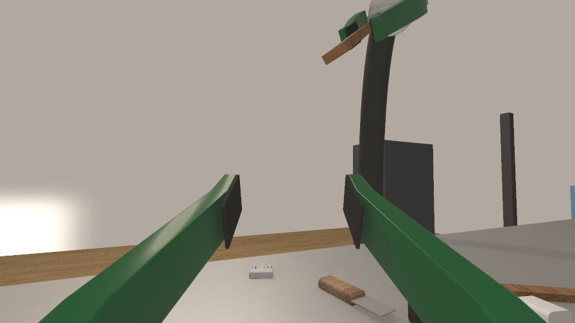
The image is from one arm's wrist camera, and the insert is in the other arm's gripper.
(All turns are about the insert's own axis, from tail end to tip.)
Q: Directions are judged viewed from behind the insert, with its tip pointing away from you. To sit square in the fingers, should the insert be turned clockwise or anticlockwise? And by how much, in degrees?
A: anticlockwise, 15°

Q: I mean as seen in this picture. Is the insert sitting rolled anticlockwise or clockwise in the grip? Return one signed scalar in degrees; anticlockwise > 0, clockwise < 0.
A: 15

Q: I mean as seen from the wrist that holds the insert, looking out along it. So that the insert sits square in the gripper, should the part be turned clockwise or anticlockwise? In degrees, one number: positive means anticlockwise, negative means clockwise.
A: 15
